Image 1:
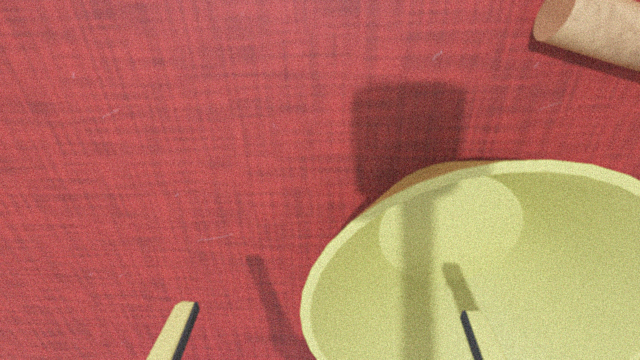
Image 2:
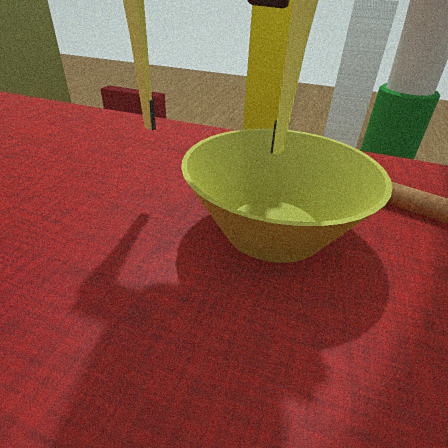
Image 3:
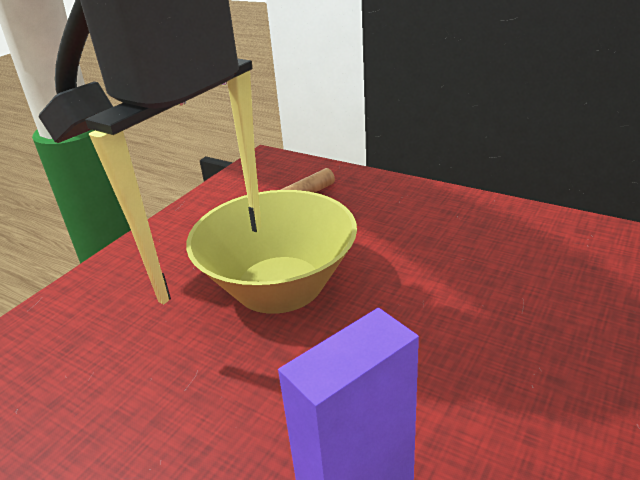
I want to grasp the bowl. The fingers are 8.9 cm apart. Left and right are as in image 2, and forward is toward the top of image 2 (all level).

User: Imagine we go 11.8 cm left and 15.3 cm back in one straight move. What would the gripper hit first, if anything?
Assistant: The tall block
